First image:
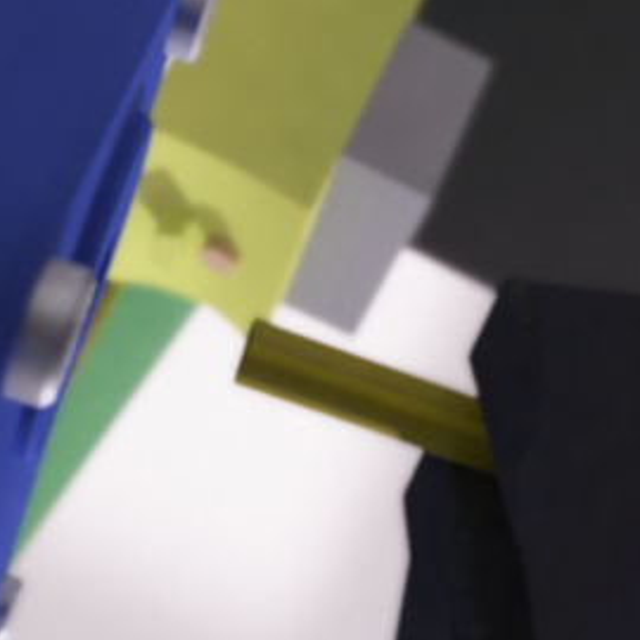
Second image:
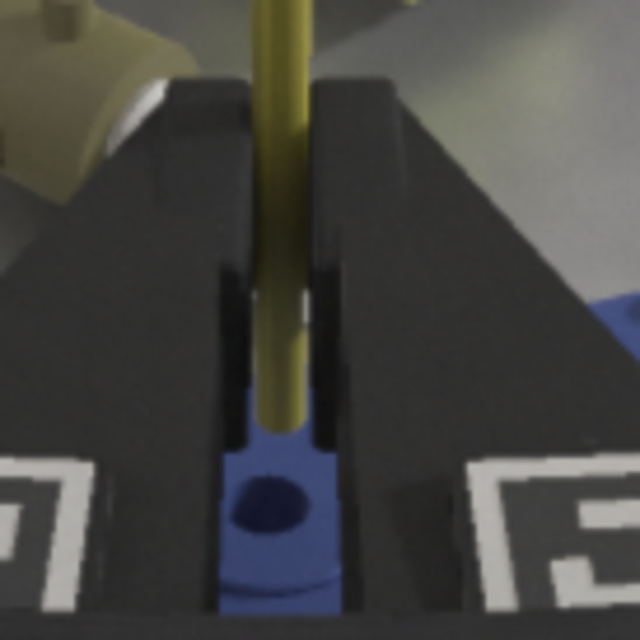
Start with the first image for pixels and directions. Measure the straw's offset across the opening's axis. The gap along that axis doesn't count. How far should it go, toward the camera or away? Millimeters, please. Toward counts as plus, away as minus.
+2.3 mm
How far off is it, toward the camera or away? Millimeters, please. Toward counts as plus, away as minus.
-2.3 mm
